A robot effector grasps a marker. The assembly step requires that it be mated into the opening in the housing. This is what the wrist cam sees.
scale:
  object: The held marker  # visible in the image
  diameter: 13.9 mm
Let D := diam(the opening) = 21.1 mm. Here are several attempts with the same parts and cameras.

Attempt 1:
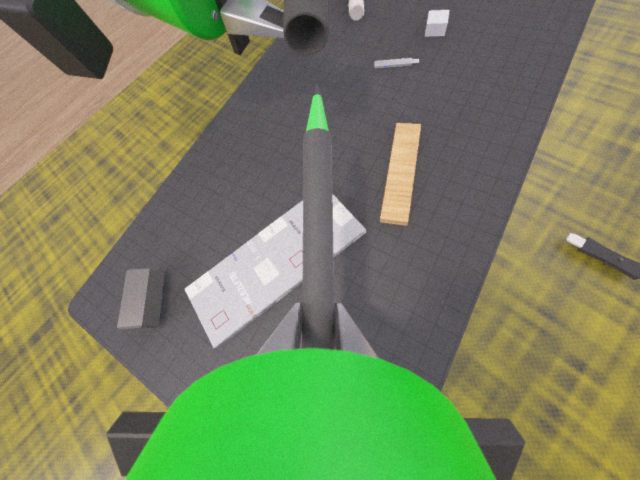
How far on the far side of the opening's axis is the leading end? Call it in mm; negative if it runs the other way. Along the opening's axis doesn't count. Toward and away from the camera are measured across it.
2
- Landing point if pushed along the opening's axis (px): (316, 40)

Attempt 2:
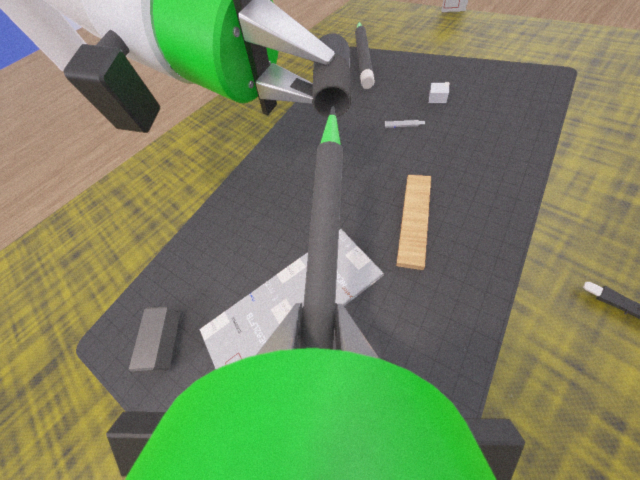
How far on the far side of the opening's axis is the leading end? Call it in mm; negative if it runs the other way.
-5
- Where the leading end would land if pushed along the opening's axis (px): (333, 95)
